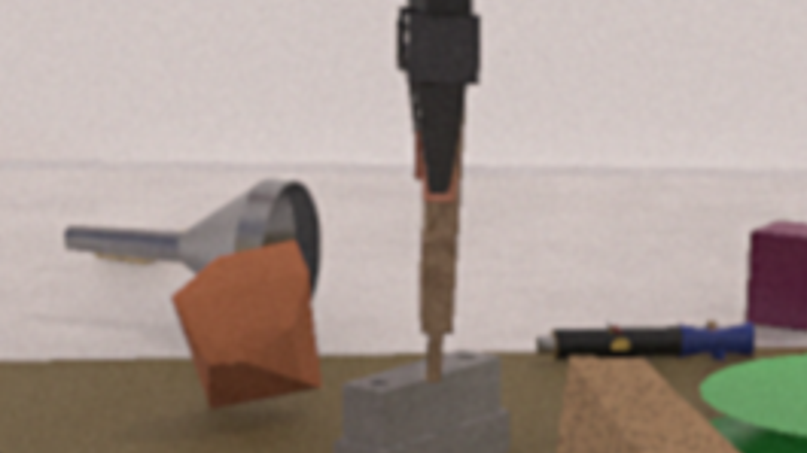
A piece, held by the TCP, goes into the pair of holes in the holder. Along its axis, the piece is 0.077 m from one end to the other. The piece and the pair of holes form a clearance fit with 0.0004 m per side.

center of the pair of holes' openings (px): (423, 369)
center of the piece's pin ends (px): (432, 358)
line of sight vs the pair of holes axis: 76 deg
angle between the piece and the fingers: 9 deg
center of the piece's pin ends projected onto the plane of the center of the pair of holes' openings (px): (432, 374)

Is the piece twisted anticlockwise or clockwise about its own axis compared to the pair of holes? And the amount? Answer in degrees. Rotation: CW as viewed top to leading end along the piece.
anticlockwise, 39 deg

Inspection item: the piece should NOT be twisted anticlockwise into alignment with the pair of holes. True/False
True

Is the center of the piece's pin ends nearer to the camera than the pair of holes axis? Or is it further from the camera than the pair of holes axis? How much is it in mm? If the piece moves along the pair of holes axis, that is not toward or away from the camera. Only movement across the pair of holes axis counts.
Hard to tell from this view: somewhere between 12.0 mm nearer and 4.0 mm further. I'd look again from closer, or from another side.

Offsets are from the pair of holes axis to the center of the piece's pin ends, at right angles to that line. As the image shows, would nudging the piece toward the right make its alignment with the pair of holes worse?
Yes

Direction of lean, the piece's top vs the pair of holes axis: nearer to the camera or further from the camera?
nearer

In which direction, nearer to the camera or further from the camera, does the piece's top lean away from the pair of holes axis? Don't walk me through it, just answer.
nearer

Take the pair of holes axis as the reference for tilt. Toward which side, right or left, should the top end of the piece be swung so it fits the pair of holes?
left
